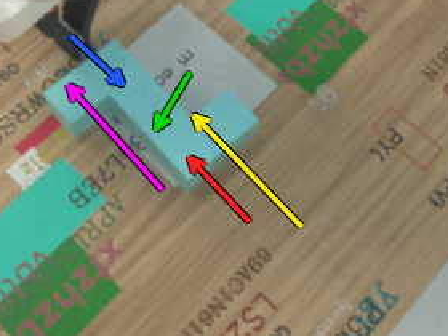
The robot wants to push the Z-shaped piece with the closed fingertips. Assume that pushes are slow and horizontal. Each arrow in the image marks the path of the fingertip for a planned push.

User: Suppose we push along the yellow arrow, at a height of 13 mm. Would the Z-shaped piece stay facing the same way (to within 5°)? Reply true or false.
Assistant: false
